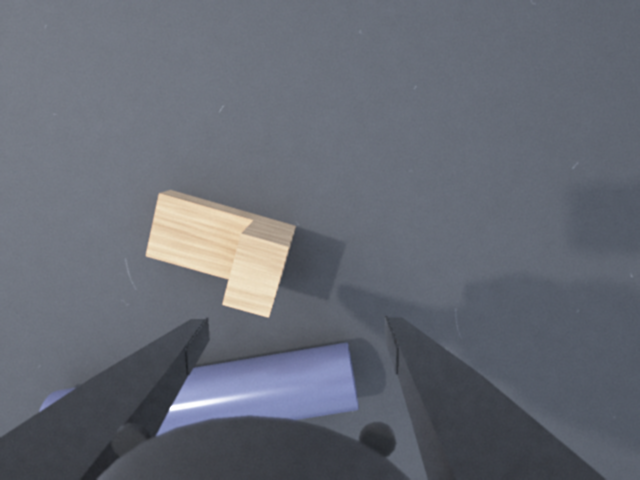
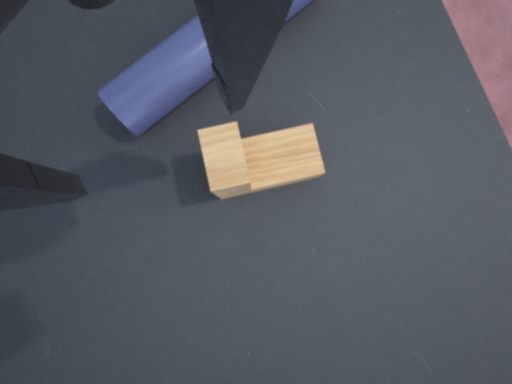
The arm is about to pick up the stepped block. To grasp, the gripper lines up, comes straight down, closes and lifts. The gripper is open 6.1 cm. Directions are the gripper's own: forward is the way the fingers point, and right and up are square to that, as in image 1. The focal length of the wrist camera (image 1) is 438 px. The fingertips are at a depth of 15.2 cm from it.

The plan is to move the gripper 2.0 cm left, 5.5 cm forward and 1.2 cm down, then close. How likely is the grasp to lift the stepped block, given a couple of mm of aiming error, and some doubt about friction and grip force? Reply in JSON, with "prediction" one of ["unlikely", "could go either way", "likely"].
{"prediction": "could go either way"}
